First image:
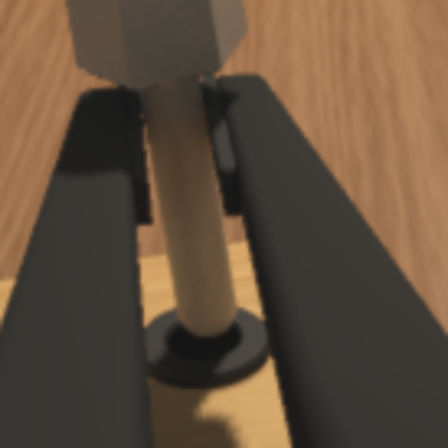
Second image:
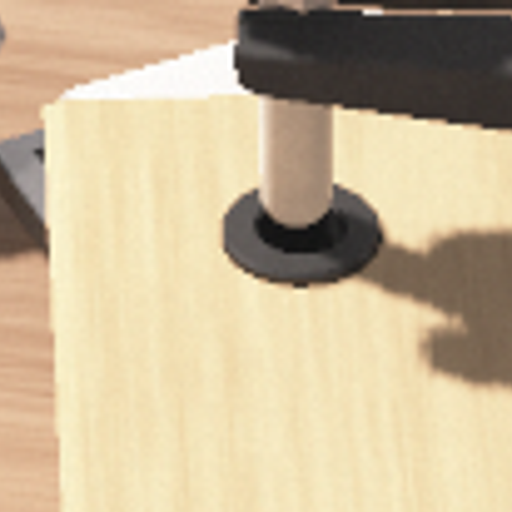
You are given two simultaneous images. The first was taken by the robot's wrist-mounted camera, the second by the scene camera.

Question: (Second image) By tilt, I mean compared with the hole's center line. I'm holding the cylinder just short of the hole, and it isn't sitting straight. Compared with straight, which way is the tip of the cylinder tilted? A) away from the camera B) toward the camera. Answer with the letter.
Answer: A

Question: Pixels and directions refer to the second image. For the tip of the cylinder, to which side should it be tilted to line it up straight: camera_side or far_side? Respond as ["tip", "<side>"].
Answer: ["tip", "camera_side"]

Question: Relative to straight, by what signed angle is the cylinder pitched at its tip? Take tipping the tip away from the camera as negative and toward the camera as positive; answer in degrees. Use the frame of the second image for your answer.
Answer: -4.2°

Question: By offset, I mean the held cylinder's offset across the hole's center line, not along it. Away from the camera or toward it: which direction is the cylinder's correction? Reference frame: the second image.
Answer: Toward the camera.

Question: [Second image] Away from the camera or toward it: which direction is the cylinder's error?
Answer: Away from the camera.
